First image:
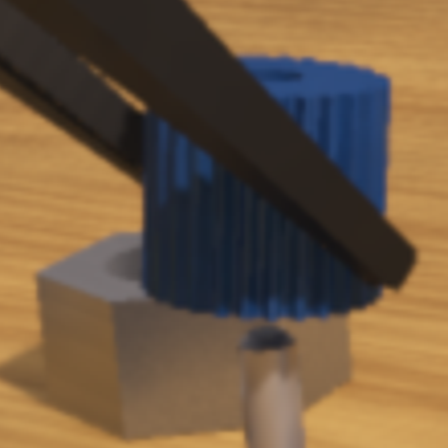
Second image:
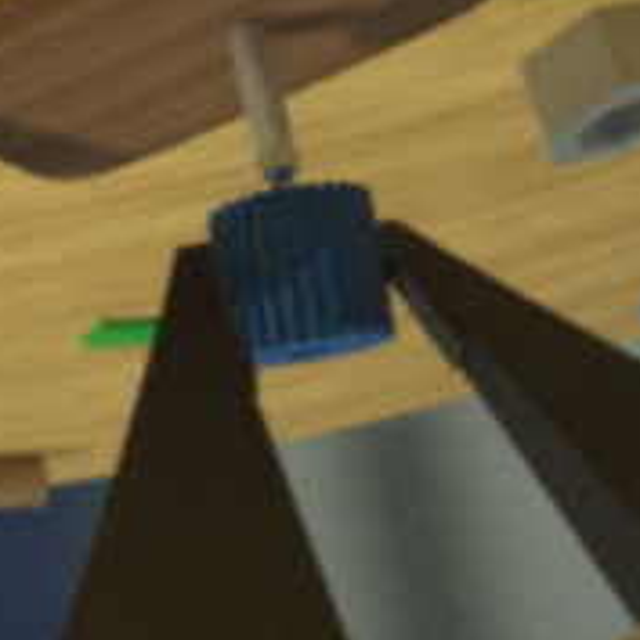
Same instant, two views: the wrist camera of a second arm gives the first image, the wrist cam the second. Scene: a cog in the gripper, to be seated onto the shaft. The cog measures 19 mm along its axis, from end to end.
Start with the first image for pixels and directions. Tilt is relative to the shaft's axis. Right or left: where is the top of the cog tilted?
right
